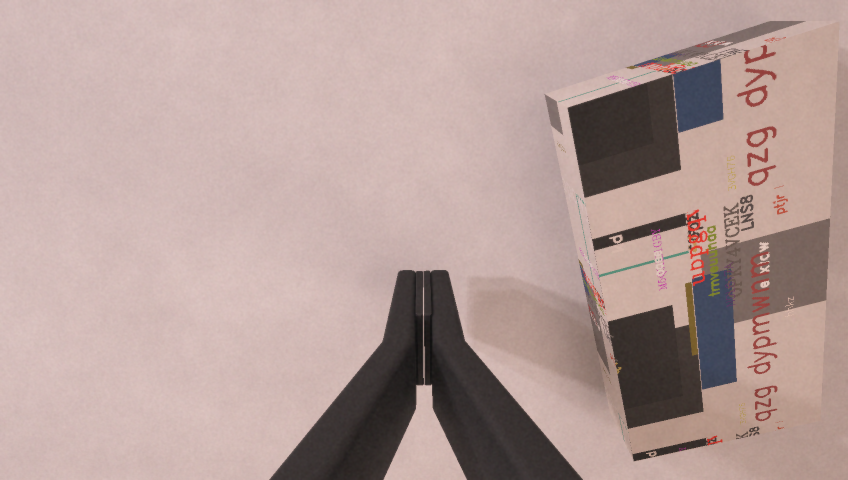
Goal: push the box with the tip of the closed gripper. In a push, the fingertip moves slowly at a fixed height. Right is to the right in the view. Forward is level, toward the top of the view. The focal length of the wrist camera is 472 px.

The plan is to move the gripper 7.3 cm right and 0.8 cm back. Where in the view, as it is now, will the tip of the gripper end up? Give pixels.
(682, 326)

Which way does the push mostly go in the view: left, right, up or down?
right

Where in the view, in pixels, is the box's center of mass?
(693, 270)

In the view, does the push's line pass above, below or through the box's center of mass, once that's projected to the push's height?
Below it

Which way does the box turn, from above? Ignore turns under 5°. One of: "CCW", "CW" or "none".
CCW
